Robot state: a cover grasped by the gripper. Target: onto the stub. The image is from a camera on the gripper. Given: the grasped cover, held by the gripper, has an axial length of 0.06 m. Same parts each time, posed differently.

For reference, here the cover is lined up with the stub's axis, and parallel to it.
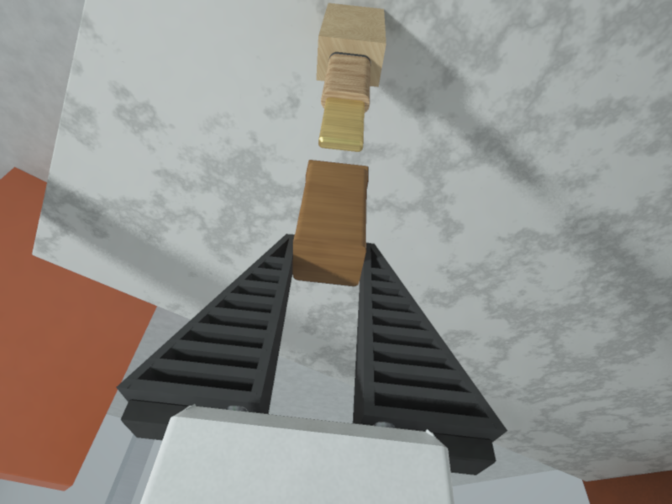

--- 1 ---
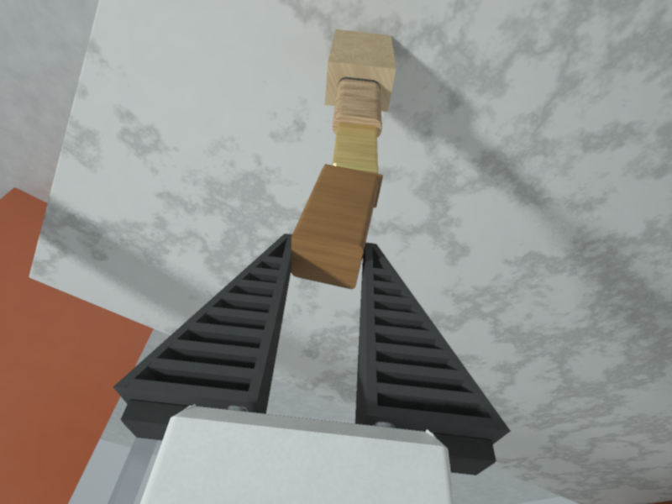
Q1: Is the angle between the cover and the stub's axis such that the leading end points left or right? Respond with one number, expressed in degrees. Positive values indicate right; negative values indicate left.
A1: 8
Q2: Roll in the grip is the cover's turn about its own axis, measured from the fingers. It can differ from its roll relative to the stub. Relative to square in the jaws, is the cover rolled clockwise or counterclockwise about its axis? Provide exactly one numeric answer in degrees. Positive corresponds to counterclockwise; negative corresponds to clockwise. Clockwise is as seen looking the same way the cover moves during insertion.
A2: 0
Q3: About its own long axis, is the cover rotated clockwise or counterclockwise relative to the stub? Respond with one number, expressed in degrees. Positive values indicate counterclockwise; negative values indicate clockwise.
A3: 0
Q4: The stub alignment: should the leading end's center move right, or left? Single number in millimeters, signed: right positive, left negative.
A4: 1.1
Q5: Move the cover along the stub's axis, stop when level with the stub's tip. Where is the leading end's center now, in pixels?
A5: [352, 168]

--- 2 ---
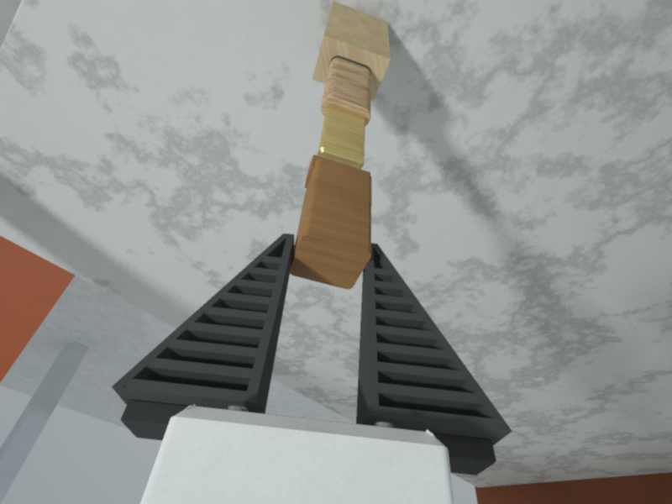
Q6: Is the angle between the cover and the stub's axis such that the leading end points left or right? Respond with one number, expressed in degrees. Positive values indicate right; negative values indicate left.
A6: 0
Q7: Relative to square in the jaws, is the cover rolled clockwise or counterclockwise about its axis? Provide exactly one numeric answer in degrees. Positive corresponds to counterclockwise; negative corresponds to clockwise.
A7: -13
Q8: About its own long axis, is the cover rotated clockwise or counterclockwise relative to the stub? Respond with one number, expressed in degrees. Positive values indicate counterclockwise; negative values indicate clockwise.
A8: 0
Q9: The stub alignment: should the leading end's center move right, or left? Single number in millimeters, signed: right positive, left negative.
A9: 0.4
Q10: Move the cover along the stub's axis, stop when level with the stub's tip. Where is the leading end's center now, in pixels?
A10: [339, 160]

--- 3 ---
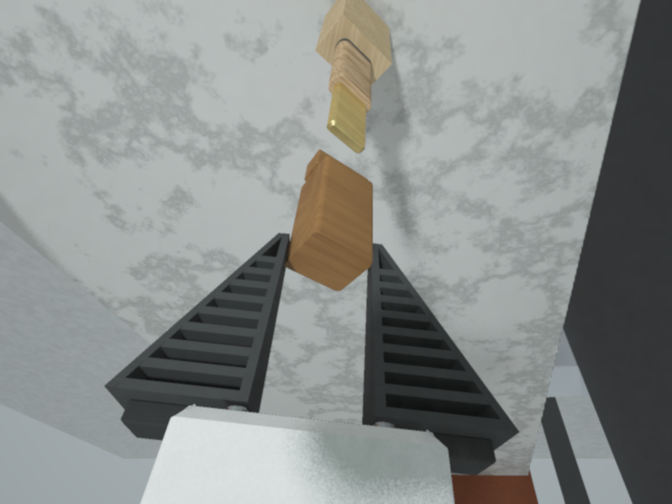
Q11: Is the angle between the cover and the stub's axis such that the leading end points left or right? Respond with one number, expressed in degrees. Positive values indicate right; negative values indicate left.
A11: 0
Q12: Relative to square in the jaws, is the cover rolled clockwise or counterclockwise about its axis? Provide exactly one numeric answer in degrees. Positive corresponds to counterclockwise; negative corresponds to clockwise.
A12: -29
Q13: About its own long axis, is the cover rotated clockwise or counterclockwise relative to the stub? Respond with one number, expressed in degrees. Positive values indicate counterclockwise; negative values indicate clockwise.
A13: 7
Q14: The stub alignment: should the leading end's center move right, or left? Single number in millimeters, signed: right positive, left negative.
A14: 2.3
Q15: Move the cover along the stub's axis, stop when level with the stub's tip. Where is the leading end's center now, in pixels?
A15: [341, 144]
